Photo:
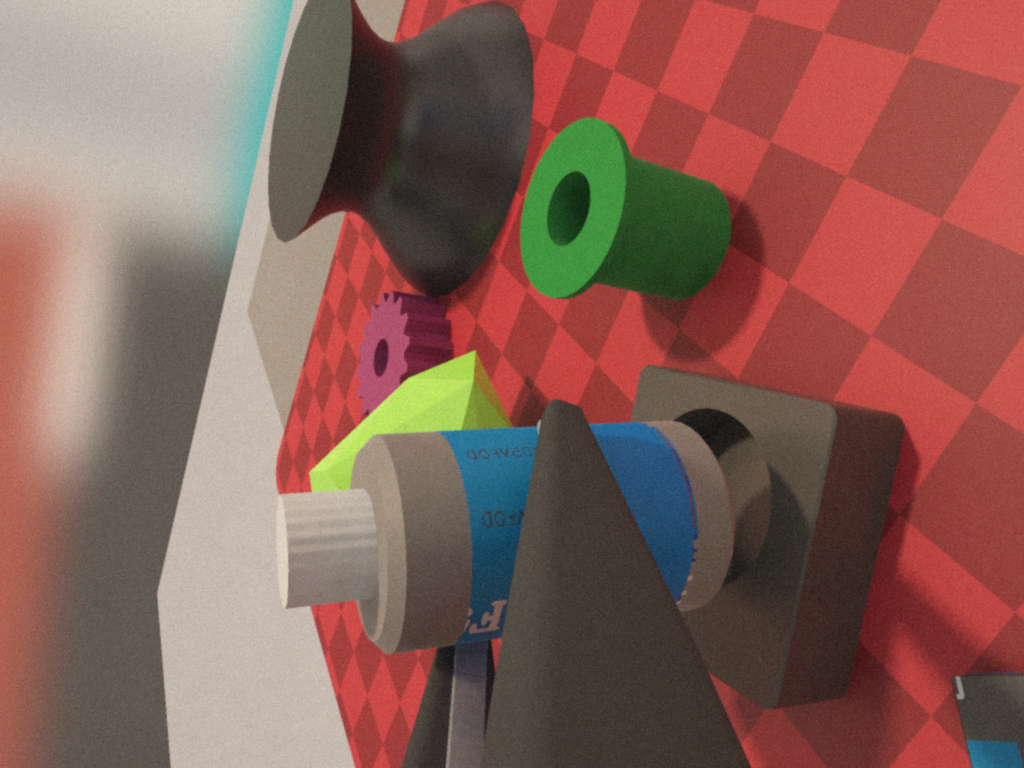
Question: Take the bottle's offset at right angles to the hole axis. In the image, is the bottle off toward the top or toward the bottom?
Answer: Bottom

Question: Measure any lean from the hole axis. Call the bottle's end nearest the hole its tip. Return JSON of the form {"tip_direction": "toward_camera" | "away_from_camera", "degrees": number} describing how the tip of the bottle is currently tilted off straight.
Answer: {"tip_direction": "toward_camera", "degrees": 10.1}

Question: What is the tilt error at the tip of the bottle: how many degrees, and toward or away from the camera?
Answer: 10.1° toward the camera

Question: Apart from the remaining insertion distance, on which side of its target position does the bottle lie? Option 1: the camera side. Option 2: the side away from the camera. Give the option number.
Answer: 1

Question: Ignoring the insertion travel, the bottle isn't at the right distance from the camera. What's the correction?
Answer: Move it farther from the camera.

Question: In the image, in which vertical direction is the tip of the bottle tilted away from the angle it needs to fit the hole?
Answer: Up

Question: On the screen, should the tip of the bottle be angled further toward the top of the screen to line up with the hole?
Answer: No
